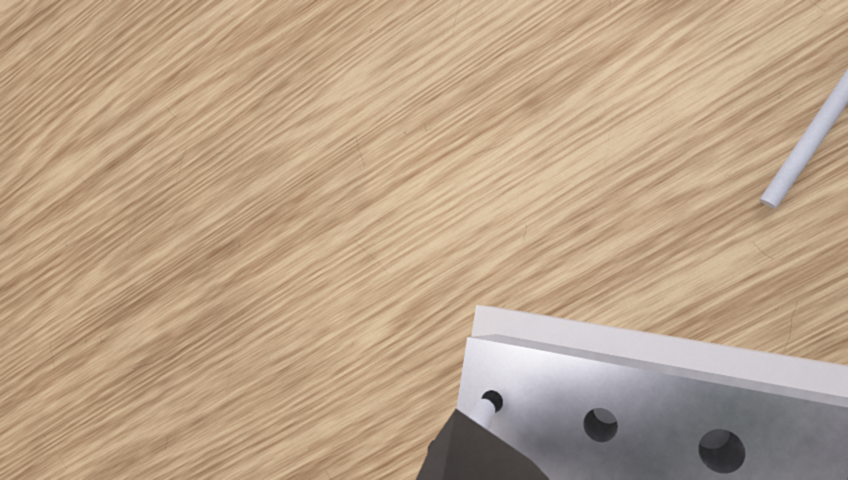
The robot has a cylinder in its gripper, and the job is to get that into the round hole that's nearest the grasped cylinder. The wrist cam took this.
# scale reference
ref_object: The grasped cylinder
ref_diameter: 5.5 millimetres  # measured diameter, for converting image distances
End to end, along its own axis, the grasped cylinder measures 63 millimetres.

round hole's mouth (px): (491, 401)
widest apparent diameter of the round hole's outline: 23 px
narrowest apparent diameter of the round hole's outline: 22 px
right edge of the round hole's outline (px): (503, 402)
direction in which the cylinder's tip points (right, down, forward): [0.24, -0.09, 0.97]
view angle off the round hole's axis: 15°

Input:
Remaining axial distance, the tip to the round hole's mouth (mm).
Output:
Can't tell exactly from nearly end-on: roughly 0 to 11 mm. A look from the side would settle it.
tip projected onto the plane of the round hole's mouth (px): (492, 405)

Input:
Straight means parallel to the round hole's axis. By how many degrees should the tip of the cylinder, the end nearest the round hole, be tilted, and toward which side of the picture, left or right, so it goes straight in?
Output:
4° to the right

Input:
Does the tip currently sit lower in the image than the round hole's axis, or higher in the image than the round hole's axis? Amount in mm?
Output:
lower, 0.9 mm

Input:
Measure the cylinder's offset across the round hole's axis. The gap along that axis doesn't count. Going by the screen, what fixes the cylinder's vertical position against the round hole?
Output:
Bring it higher

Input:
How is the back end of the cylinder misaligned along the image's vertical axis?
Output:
Tilted down

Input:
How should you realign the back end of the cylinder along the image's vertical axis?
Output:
Tilt it up
